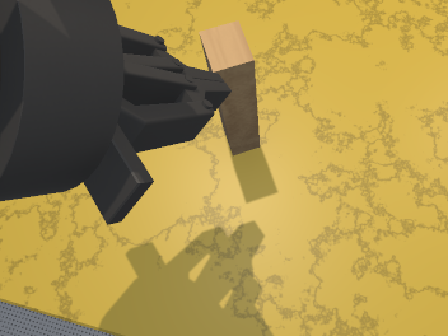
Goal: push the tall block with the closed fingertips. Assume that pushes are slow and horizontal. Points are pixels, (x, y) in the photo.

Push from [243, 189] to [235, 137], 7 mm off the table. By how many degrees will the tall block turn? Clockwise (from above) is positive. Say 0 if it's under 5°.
42
